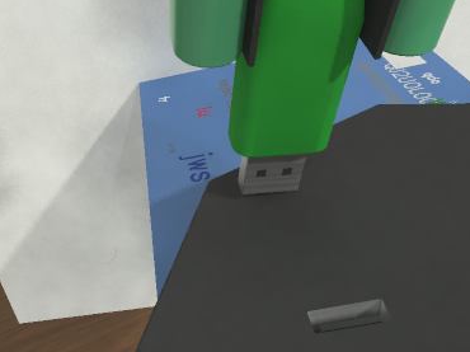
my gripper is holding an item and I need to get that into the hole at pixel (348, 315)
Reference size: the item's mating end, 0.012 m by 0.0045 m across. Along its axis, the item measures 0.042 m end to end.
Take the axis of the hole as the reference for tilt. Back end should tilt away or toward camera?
away
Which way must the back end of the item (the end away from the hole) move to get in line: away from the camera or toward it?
Away from the camera
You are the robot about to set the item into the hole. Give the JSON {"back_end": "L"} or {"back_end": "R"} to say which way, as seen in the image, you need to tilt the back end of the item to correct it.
{"back_end": "L"}
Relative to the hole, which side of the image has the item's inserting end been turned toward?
Left
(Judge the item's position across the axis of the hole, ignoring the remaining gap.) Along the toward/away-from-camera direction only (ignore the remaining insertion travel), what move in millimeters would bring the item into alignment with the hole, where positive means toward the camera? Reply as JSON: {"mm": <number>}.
{"mm": 34}
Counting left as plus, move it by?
-14 mm
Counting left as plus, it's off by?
14 mm
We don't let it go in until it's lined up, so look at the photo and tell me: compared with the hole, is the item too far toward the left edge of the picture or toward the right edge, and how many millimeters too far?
Toward the left edge, 14 mm
